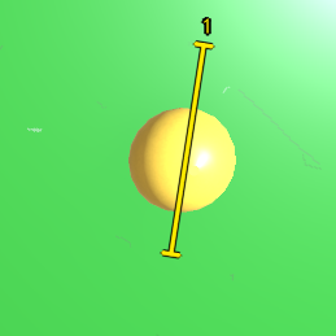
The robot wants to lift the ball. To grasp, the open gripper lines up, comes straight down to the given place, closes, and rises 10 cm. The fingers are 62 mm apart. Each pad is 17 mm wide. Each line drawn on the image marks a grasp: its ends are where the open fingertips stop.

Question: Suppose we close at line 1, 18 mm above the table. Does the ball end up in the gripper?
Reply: Yes
